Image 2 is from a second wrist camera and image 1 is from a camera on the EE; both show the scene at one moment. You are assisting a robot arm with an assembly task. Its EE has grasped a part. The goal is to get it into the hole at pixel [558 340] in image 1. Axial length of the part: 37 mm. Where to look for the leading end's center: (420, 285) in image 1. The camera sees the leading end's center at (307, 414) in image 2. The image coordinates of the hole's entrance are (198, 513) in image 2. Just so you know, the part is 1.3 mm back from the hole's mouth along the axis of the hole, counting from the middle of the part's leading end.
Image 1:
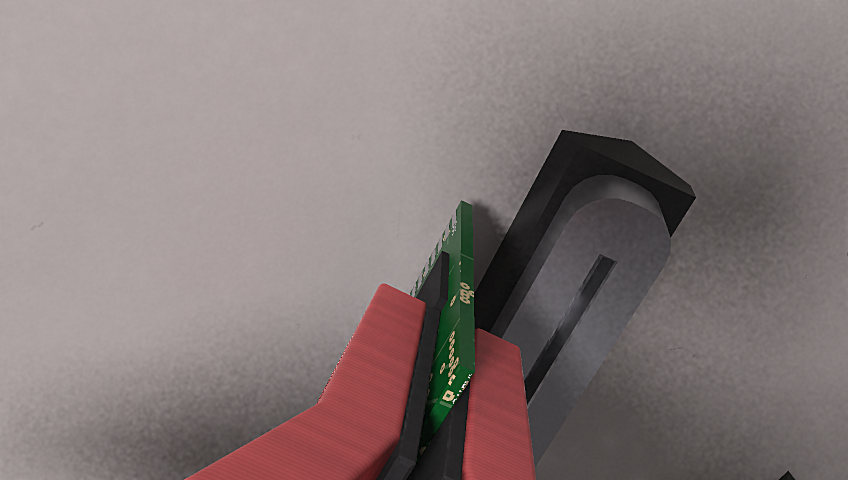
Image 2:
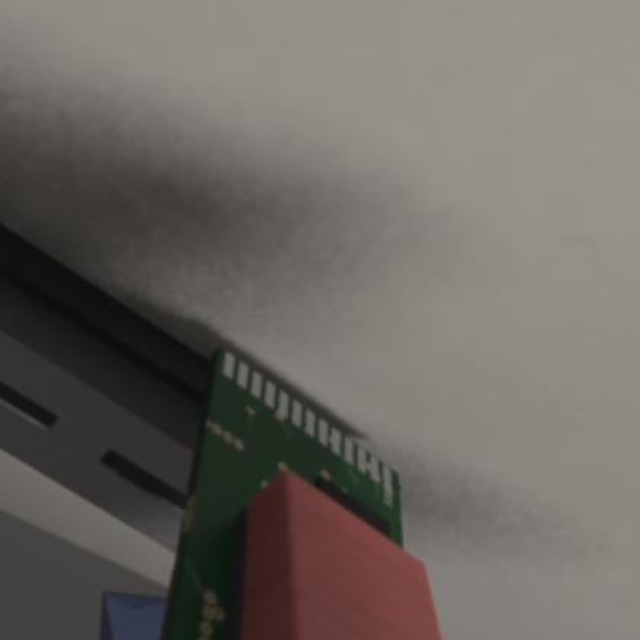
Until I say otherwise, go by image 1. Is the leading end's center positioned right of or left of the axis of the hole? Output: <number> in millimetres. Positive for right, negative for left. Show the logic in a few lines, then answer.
Leading end at (420, 285), hole at (558, 340)
Gap along the axis ≈ 1.3 mm
Pushed straight in, it lands at (421, 280)
Its miss has a component of 140.7 px left
Scale that way ≈ 7.29 px/mm
Offset = 140.7 / 7.29 = 19.3 mm
Final answer: -19.3
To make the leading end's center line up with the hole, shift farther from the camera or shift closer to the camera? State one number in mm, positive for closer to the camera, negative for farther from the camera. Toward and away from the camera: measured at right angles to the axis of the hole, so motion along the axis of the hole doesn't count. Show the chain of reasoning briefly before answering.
Image 1: leading end at (420, 285), hole at (558, 340)
Image 2: leading end at (307, 414), hole at (198, 513)
Let g be the gap along the axis, d the offset away from image 1's camera, and s the offset to the right in image 1
s ≈ -19.3 mm
In image 1 it looks -8.4 mm out along the axis: 0.52 g + 0.84 d + 0.13 s = -8.4
In image 2 it looks -11.7 mm out along the axis: 0.7 g - 0.12 d + 0.7 s = -11.7
Solving: g = 1.3 mm, d = -7.8 mm
Final answer: -7.8
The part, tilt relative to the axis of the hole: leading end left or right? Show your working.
Leading end at (420, 285)
10 mm back along its center line: (417, 324)
If it were straight, that would be at (412, 322)
The difference has a component of 4.7 px right
At about 7.97 px/mm, that's 4.7 / 7.97 = 0.6 mm
Its back end leans asin(0.6 / 10) = 3° that way, so its leading end points left
Final answer: Left
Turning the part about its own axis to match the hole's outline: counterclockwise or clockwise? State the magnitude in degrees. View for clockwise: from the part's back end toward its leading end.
Counterclockwise, 2°
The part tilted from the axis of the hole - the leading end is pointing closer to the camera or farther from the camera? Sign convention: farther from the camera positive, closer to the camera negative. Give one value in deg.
-1
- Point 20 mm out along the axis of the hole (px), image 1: (565, 429)
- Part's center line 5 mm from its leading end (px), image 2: (306, 446)
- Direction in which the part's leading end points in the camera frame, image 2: [0.04, -0.42, 0.91]
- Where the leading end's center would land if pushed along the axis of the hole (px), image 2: (307, 406)
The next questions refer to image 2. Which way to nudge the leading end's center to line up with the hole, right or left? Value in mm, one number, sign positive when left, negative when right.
12.2
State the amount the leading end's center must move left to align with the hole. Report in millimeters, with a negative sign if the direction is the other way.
12.2
